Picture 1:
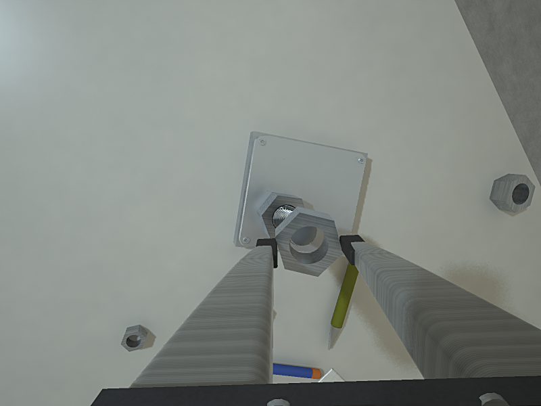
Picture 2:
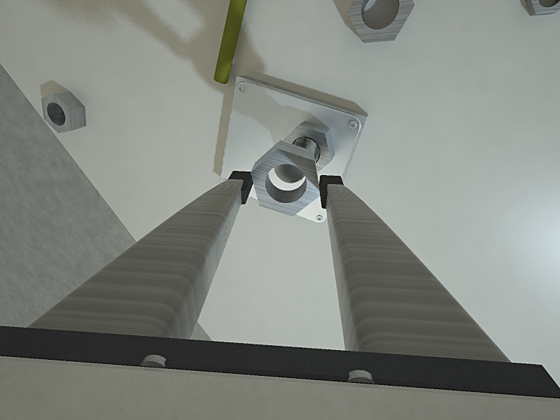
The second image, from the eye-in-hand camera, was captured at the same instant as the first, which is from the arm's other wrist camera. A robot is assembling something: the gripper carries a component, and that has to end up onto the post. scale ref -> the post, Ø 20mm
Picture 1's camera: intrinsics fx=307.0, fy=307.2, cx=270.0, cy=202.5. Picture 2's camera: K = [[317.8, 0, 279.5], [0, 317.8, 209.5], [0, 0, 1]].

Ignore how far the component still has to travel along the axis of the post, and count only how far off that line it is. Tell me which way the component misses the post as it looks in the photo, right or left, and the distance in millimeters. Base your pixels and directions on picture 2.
Right, 1.8 millimeters
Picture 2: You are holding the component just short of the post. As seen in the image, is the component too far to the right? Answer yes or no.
Yes
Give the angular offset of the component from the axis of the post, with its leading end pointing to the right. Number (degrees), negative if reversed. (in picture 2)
-15
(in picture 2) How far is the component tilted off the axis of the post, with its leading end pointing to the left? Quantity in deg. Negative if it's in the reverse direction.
+15
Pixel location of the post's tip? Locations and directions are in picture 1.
(303, 231)
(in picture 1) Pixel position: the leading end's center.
(305, 236)
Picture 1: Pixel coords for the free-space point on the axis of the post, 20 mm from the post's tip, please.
(315, 240)
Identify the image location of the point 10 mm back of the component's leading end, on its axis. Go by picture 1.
(307, 241)
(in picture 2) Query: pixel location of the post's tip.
(289, 167)
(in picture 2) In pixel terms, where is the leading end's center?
(287, 172)
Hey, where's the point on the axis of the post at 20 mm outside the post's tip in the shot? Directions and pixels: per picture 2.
(277, 179)
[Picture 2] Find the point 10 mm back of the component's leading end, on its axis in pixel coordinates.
(286, 179)
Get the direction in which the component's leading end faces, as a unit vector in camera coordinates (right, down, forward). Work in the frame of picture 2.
[0.06, -0.44, 0.90]
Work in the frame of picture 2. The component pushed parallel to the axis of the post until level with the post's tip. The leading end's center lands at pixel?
(292, 168)
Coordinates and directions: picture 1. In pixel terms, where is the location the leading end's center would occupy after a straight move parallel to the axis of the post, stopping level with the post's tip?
(300, 232)
